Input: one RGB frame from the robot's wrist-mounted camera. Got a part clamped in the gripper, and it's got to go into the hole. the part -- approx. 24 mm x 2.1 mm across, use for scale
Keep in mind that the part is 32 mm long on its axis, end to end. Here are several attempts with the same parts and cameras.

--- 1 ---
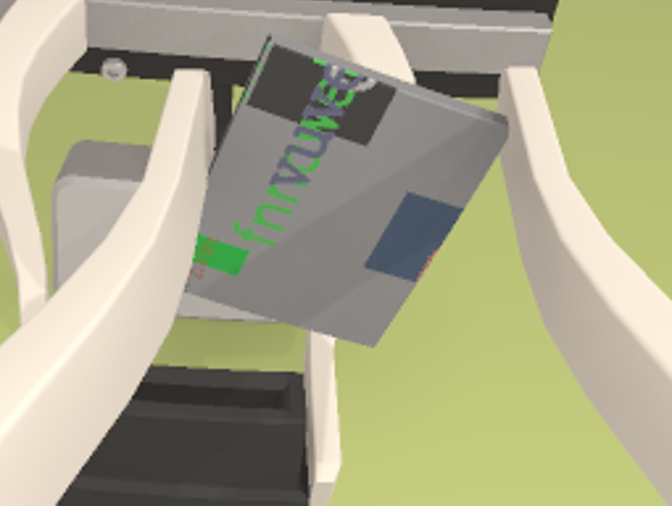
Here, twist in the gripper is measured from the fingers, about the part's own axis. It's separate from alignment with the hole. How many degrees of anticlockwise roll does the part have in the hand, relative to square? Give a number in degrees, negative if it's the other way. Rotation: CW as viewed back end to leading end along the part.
+1
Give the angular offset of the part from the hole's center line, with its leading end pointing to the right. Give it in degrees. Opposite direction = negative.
-16
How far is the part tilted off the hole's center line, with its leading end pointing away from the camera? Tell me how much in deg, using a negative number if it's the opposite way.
-1
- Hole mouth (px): (169, 389)

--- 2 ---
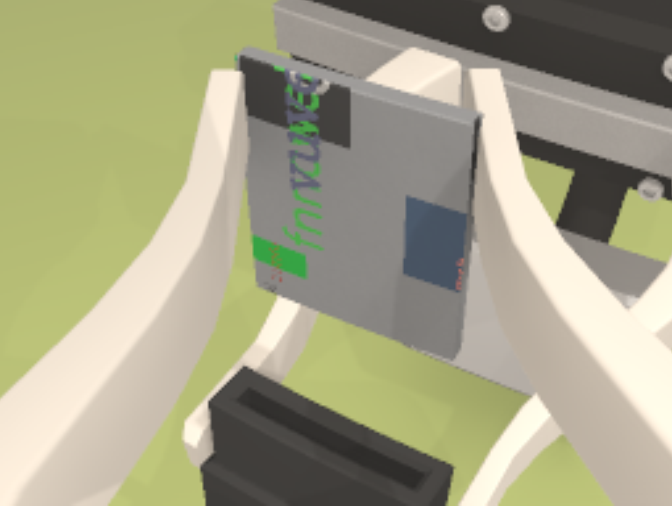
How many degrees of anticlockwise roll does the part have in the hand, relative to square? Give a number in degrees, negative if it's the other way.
-28
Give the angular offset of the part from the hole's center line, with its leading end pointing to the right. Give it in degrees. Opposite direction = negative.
+2
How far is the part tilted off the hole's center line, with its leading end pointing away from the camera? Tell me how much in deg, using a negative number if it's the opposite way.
+2
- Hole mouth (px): (327, 434)

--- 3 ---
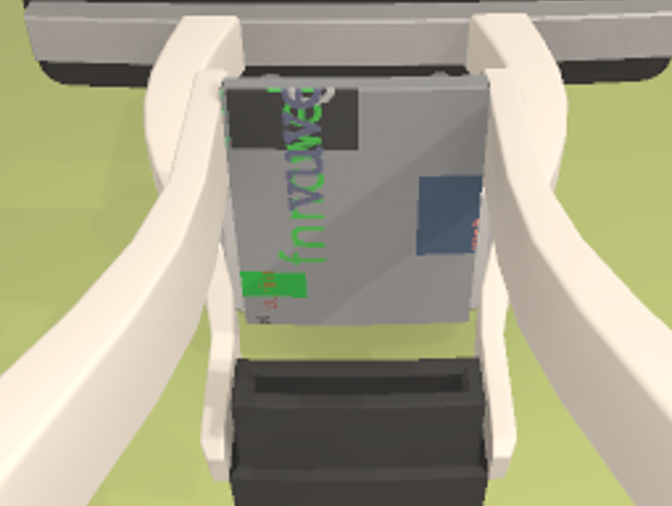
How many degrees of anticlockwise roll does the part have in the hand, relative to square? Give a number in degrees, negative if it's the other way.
0
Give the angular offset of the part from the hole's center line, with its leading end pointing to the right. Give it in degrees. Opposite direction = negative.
0
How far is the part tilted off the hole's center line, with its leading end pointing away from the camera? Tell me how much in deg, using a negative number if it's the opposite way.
0
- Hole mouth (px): (357, 382)

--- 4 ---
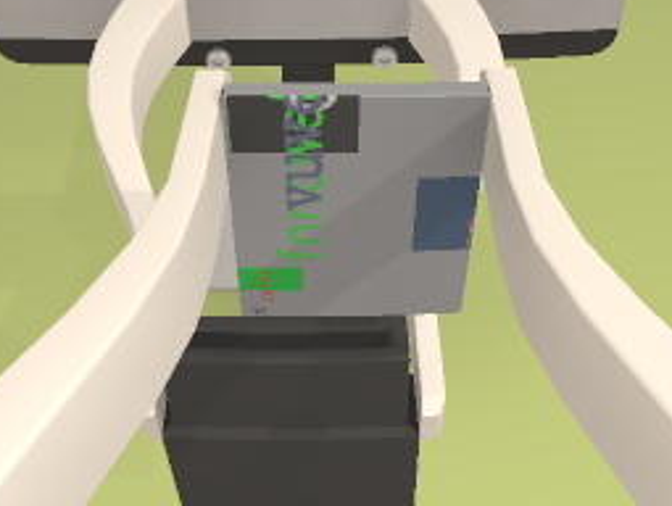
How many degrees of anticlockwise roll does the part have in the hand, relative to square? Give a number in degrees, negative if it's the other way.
+2
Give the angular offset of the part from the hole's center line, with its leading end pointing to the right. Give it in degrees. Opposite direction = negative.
-1
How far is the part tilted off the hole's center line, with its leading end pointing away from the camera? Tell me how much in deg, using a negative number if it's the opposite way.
+4
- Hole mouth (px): (283, 337)

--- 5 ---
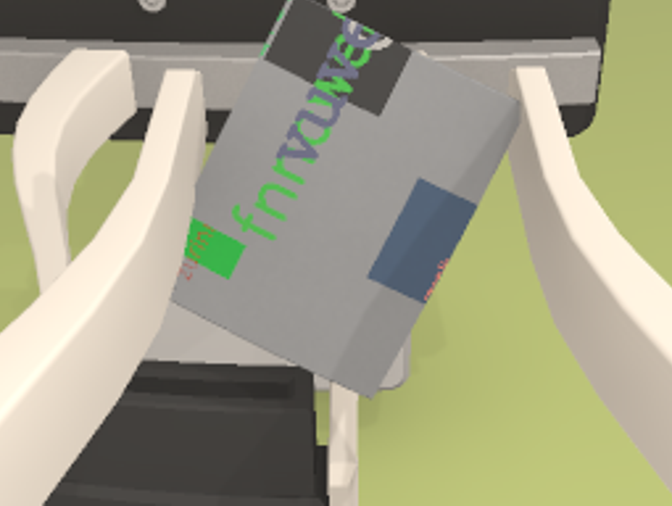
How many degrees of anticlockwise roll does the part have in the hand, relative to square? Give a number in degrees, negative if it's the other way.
-3
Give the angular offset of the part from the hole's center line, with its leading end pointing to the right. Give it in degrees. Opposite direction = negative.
-30
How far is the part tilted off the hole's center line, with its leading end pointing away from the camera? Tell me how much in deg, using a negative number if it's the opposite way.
-14
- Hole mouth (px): (170, 381)

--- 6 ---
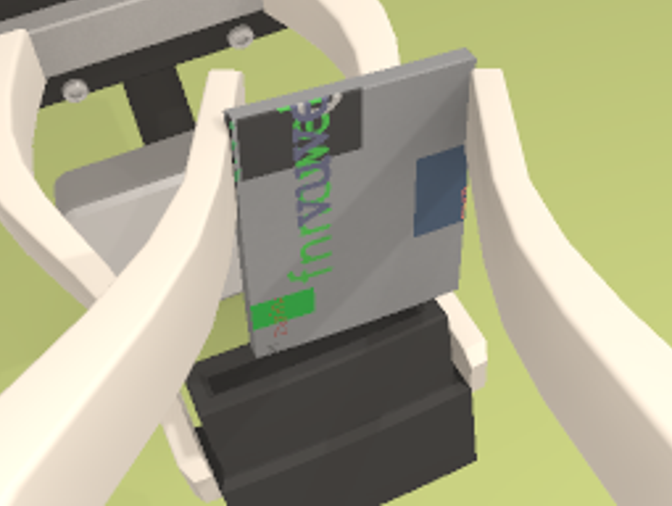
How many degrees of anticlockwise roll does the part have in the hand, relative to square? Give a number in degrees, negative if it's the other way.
+24
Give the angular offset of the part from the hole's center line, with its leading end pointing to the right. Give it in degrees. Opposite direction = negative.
-7
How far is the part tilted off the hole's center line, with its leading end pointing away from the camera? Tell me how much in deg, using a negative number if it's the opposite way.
-2
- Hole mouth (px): (313, 343)

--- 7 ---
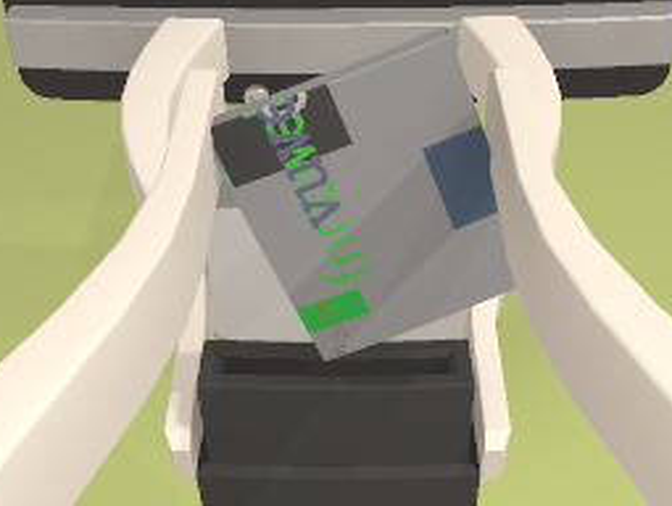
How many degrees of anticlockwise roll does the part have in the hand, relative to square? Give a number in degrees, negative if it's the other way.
+9
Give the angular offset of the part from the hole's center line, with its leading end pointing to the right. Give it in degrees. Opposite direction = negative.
+19
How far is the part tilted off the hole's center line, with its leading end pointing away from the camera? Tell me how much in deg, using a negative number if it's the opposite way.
+2
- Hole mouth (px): (335, 363)

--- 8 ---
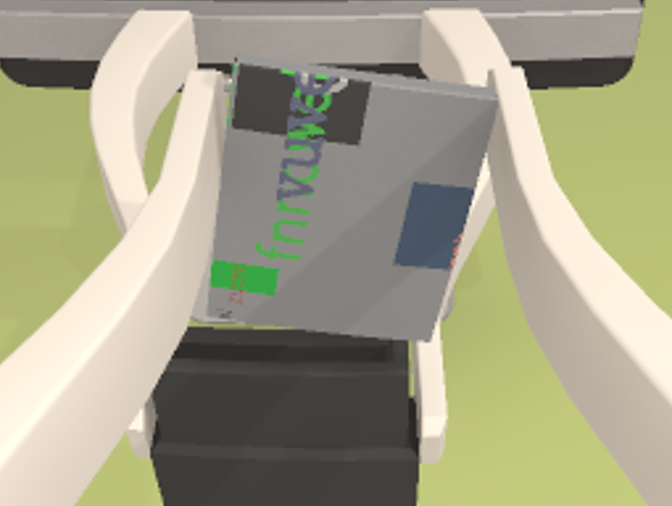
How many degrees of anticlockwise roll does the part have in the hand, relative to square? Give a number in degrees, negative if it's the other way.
0
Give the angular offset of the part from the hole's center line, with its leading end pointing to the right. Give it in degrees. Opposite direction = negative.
-9
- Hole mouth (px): (278, 349)
